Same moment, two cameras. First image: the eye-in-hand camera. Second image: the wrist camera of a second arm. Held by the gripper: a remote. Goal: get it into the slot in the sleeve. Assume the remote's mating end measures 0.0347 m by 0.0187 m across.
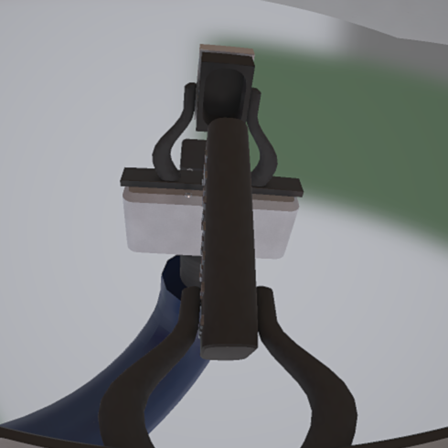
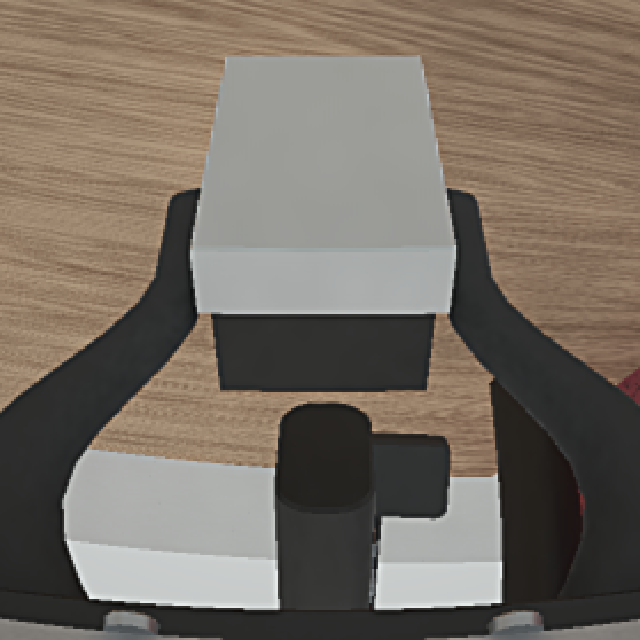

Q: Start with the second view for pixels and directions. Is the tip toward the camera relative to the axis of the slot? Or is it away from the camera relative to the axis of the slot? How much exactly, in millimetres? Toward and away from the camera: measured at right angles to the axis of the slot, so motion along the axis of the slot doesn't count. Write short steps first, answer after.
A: The second view: tip at [325, 451], slot at [323, 285]
The first view: tip at [225, 142], slot at [223, 99]
Let g be the gap along the axis, d the offset away from the second view's camera, and s the offset to the right in the second view
s ≈ 0.3 mm
In the second view it looks 32.6 mm out along the axis: 0.72 g - 0.69 d = 32.6
In the first view it looks 20.6 mm out along the axis: 0.43 g - 0.89 d - 0.16 s = 20.6
Solving: g = 42.9 mm, d = -2.5 mm
=> toward, 2.5 mm

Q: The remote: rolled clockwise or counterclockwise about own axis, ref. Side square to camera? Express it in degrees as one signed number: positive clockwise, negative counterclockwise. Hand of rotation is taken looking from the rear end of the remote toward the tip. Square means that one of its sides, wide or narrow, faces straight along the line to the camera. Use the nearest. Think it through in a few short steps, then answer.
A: Across its tip, its midline runs from [280, 450] to [369, 451]
Square to the camera, that would run from [280, 450] to [369, 451]
So it's rolled about 0°
=> 0

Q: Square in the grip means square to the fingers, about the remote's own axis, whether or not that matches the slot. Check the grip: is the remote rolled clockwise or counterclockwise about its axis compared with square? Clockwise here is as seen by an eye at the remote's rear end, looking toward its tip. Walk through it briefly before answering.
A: Across its tip, its midline runs from [280, 450] to [369, 451]
Square in the fingers, that would run from [281, 447] to [369, 454]
So it's rolled about 7° clockwise
=> clockwise

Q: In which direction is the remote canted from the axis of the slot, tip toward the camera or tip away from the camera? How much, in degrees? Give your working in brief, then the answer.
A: Tip at [325, 451]
30 mm back along its center line: [324, 557]
If it were straight, that would be at [324, 528]
The difference has a component of 31.1 px toward the camera
At about 3.88 px/mm, that's 31.1 / 3.88 = 8.0 mm
Its rear end leans asin(8.0 / 30) = 15° that way, so its tip points away from the camera
=> away, 15°

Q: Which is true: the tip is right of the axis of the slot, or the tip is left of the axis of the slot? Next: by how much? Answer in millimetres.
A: right, 0.3 mm
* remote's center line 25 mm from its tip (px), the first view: [226, 183]
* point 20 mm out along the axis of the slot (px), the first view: [225, 115]
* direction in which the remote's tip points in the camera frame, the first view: [0.00, -0.88, 0.48]
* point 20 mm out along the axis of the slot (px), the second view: [323, 366]
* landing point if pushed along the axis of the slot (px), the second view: [325, 297]
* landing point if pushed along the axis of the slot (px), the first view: [222, 103]

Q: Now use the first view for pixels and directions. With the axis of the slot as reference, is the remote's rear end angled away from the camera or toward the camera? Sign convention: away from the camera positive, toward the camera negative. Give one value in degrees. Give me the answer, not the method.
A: 15

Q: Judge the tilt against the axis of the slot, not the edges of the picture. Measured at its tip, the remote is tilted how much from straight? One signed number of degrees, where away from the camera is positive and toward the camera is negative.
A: -15°

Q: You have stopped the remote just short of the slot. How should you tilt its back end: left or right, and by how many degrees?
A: Right, 2°

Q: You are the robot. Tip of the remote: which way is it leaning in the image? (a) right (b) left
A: a
